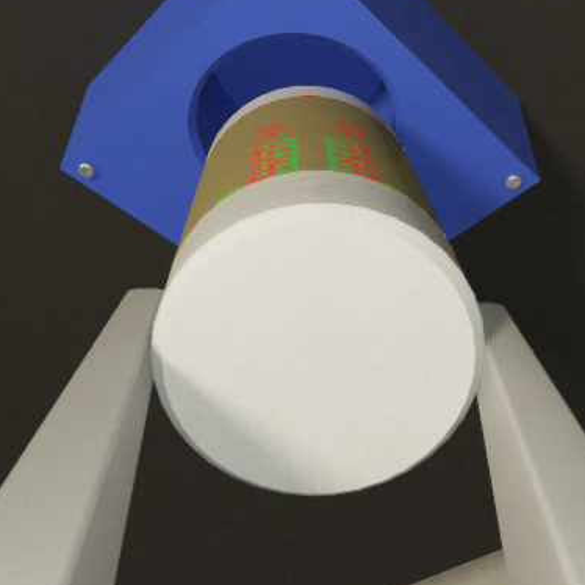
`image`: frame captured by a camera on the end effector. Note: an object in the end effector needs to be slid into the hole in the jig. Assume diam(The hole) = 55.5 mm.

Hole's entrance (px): [296, 132]
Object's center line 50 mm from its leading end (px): [312, 260]
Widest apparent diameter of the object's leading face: 190 px
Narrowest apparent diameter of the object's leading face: 183 px
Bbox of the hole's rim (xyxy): [195, 40, 395, 208]
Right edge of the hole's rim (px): [395, 136]
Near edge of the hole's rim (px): [298, 40]
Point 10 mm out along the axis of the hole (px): [295, 154]
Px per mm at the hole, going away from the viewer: 3.0
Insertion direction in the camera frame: [-0.01, -0.74, 0.67]
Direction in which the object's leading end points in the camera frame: [-0.05, -0.44, 0.90]
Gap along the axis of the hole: 19.8 mm
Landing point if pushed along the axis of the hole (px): [308, 144]
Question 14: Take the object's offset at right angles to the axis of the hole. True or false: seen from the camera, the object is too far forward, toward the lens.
False
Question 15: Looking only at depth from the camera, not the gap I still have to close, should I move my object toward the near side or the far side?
Toward the near side.
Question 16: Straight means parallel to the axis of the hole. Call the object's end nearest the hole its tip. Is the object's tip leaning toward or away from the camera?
It's leaning away from the camera.
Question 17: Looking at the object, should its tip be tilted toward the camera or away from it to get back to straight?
toward
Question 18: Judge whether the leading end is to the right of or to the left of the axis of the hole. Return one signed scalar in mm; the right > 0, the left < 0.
3.5
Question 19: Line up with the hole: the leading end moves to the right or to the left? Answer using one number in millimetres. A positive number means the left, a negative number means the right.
3.5
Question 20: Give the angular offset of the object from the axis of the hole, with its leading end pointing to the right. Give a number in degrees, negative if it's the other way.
-1
